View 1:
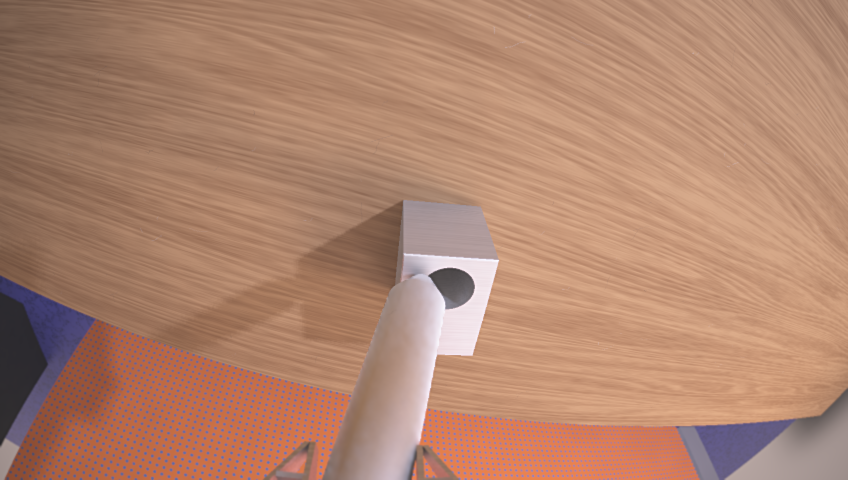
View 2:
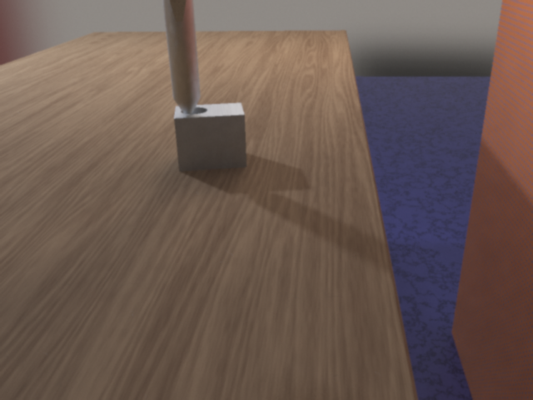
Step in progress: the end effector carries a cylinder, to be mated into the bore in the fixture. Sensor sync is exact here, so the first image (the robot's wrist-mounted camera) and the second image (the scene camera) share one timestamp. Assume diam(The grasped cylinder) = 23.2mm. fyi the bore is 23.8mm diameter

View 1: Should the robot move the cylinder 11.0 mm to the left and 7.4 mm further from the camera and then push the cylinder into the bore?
Not yet. That move goes the wrong way. Swing the cylinder's rear end 11 degrees to the right and 2 degrees further from the camera, pivoting on its tip. Shift the cylinder 11.0 mm to the right and 7.4 mm further from the camera. Then guide it straight in.
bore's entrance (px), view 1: (448,289)
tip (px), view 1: (421,282)
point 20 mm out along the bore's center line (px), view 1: (452,321)
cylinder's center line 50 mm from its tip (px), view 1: (397,372)
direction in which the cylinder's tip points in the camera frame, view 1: [0.16, -0.51, 0.84]
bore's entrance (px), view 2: (194,110)
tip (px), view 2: (188,111)
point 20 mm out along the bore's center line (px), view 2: (192,88)
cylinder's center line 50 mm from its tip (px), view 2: (183,56)
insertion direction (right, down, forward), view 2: [0.02, 0.91, 0.42]
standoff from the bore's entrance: 2.8 mm
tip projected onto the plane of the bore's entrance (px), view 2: (188,114)
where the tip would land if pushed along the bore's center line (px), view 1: (421,278)

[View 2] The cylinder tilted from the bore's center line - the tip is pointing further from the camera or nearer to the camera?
further
